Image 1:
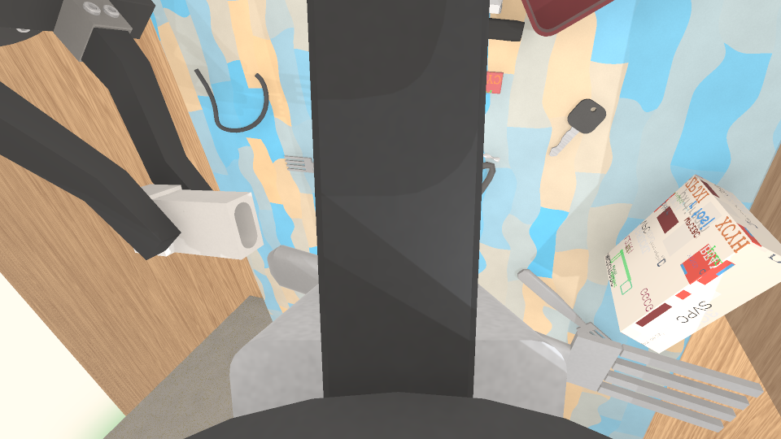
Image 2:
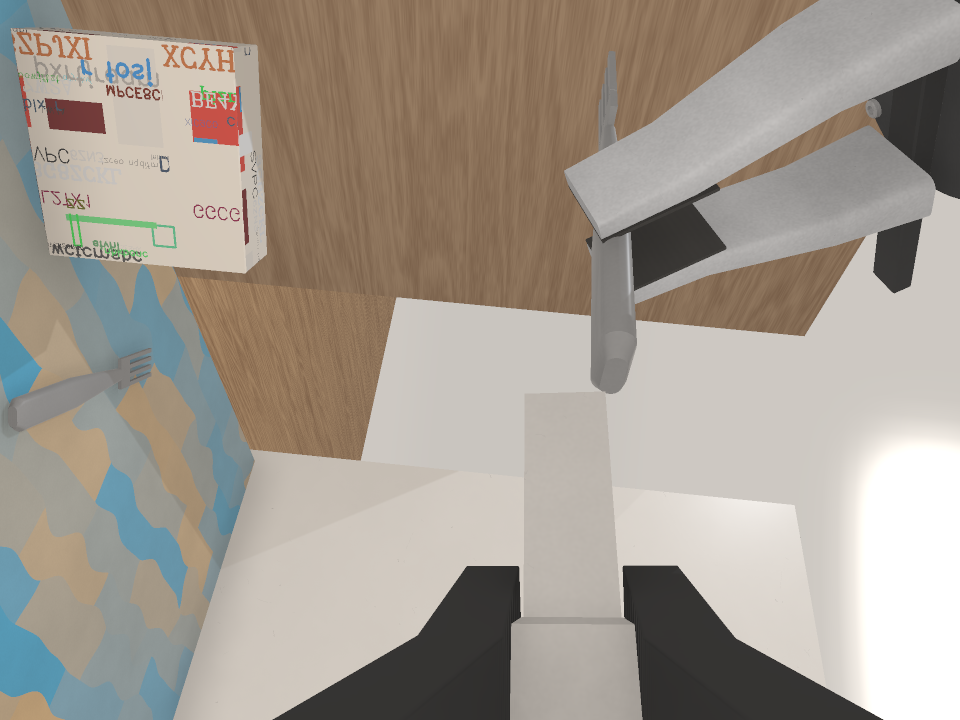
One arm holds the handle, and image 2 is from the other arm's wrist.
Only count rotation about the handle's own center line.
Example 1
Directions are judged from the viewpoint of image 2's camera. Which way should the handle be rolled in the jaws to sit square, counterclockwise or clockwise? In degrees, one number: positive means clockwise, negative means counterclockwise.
-22
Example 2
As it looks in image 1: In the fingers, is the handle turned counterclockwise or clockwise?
counterclockwise
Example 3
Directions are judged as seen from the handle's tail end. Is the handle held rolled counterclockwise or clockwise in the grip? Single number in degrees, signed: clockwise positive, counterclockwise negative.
-22
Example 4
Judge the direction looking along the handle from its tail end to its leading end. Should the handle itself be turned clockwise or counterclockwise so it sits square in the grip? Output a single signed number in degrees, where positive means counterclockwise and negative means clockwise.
-22
